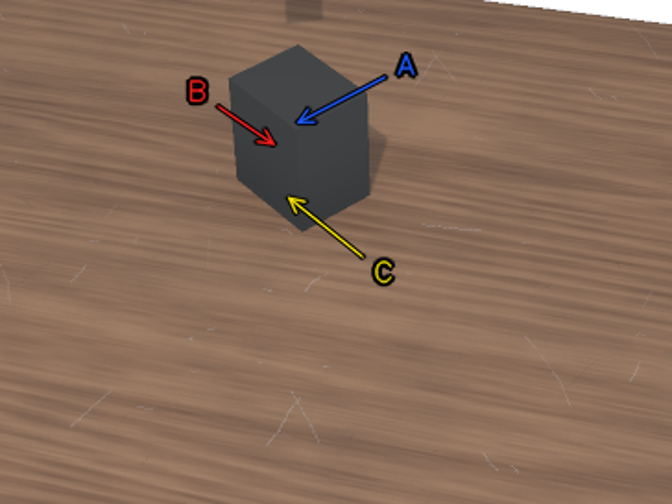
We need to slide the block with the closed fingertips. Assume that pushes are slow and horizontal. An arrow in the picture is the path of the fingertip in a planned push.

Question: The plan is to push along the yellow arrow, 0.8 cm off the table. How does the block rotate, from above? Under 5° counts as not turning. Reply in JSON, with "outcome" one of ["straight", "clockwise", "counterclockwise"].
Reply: {"outcome": "clockwise"}
